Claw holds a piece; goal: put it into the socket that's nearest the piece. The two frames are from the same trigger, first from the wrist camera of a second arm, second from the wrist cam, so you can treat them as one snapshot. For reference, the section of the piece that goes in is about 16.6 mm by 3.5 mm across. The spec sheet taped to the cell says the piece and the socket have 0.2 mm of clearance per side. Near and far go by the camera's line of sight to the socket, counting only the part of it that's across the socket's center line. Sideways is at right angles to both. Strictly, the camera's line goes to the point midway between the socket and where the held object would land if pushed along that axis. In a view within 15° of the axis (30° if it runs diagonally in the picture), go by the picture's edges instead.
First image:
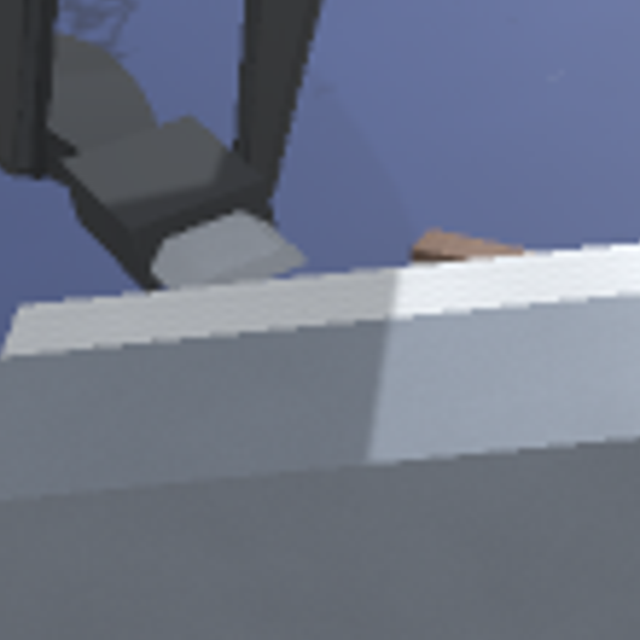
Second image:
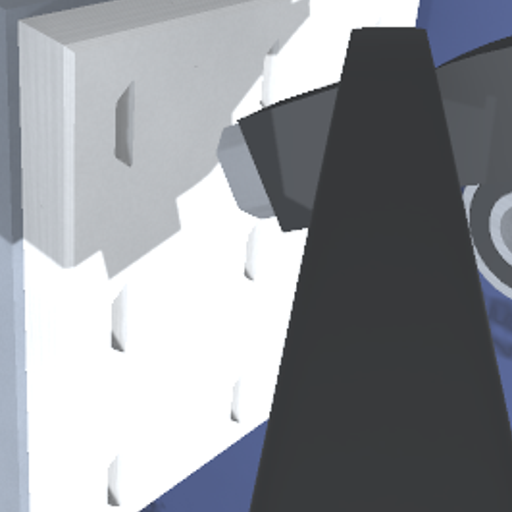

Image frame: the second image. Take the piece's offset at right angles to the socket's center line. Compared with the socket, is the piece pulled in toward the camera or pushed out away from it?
Pushed out
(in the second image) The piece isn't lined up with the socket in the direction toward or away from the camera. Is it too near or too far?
Too far
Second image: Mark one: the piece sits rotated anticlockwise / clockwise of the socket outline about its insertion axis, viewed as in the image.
anticlockwise
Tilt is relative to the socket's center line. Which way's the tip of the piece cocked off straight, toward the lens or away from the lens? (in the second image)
Away
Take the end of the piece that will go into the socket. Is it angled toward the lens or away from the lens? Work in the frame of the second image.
Away from the lens
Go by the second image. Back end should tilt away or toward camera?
away
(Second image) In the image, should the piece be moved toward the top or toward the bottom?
Bottom
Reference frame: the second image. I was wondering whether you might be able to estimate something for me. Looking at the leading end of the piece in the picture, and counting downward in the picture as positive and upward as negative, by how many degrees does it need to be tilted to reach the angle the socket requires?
-26°
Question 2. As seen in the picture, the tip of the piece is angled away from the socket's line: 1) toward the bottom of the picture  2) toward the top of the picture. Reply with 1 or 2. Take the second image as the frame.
1
